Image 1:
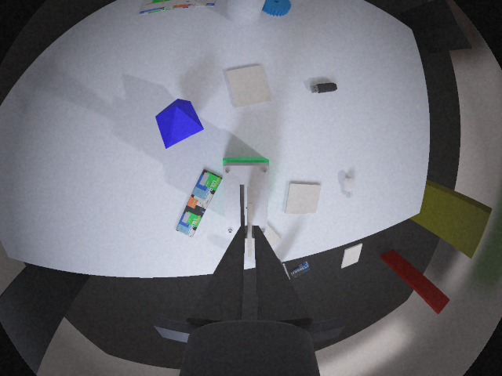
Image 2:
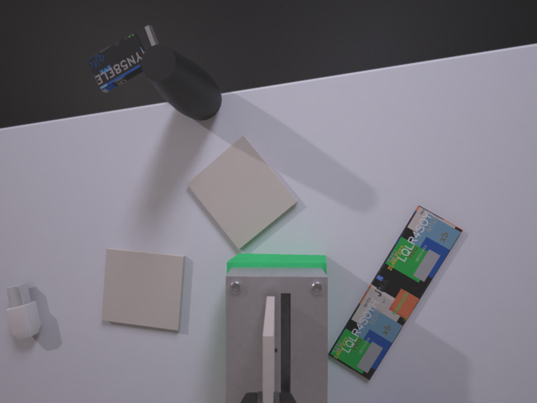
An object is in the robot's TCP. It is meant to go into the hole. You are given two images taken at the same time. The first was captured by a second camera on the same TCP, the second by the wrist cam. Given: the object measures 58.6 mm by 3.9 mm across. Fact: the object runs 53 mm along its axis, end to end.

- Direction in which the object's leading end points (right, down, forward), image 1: [-0.02, -0.32, 0.95]
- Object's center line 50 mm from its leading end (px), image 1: (249, 231)
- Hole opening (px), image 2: (285, 350)
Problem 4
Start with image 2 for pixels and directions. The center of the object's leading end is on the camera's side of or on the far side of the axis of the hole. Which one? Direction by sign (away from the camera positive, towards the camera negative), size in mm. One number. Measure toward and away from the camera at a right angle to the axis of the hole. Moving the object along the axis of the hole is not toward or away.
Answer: -0.4
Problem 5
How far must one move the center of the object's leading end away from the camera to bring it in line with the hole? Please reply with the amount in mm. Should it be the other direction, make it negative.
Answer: 0.4
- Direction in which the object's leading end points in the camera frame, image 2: [0.02, 0.00, 1.00]
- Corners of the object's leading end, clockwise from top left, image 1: (246, 186), (250, 186), (250, 230), (247, 230)
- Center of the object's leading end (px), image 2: (270, 353)
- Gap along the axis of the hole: 5.0 mm
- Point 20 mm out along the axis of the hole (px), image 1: (242, 214)
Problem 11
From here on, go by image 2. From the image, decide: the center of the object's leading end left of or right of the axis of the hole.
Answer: Left
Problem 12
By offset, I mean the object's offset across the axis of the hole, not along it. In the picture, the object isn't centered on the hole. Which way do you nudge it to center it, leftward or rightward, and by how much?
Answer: Rightward, 7.8 mm
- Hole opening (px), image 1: (242, 207)
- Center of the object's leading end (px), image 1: (248, 209)
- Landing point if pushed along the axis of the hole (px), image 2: (270, 349)
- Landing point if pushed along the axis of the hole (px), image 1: (248, 208)
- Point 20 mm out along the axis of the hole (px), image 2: (286, 368)
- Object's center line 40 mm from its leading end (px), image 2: (268, 396)
